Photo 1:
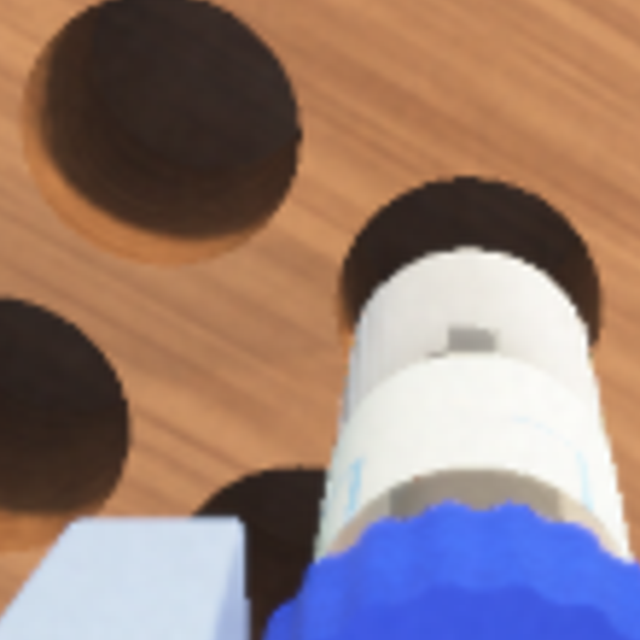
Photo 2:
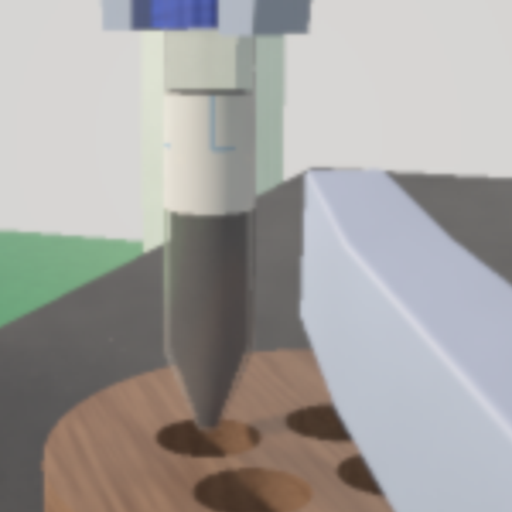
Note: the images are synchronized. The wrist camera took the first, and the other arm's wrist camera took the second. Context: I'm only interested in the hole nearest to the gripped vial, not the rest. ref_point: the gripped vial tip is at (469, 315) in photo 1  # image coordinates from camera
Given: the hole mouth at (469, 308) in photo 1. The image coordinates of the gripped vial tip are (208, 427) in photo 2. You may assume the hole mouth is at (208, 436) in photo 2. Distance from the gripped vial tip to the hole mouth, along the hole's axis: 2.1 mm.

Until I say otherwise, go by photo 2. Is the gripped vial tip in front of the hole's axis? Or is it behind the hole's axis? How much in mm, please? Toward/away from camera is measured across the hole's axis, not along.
0 mm
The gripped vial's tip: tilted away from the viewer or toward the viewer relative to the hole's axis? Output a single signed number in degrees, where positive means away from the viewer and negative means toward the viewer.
0
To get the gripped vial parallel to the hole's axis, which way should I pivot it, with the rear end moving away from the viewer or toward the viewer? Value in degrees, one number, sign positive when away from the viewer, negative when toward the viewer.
0
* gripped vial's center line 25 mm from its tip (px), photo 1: (471, 399)
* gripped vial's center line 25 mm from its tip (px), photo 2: (208, 310)
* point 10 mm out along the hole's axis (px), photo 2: (208, 390)
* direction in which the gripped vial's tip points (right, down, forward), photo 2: [-0.01, 0.99, 0.12]
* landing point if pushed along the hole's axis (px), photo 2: (208, 436)
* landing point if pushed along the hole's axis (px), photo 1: (469, 308)
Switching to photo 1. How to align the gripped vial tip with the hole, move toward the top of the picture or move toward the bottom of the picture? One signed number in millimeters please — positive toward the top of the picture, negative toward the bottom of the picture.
0
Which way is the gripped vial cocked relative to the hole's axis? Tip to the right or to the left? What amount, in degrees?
0°
